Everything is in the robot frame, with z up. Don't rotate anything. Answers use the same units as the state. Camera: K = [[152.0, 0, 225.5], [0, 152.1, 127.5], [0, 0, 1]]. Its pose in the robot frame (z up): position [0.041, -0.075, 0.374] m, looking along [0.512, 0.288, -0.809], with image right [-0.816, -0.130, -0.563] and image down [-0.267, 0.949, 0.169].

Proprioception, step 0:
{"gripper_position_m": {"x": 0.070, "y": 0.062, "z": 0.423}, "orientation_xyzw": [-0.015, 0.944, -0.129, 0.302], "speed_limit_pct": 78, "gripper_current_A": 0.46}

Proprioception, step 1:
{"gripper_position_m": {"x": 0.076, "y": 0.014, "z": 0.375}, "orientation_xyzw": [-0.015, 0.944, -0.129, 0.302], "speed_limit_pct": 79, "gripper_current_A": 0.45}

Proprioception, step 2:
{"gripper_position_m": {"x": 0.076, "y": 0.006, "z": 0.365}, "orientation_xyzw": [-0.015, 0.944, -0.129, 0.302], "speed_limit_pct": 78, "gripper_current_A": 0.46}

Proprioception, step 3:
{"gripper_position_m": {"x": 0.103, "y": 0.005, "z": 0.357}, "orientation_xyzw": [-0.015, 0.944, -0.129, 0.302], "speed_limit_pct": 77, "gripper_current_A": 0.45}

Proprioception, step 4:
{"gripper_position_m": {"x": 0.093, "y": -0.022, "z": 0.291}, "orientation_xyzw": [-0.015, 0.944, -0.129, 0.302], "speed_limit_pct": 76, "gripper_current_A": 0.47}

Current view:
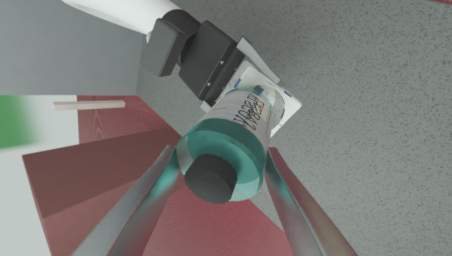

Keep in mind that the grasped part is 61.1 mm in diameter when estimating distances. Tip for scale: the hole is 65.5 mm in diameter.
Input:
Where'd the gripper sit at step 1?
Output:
{"x": 0.076, "y": 0.014, "z": 0.375}

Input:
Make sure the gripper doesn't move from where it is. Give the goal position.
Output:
{"x": 0.093, "y": -0.022, "z": 0.291}
